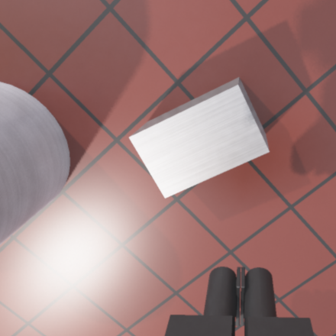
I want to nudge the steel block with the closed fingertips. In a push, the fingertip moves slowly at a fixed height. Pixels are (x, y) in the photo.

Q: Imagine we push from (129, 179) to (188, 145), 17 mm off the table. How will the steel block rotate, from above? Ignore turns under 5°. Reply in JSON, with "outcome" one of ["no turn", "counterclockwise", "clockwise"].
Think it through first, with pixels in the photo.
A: In the photo, it goes mostly right.
The center of mass is at (203, 135).
The push's line passes through the center of mass.
Pushing right, through the center of mass, slides it with almost no turn.
Answer: {"outcome": "no turn"}
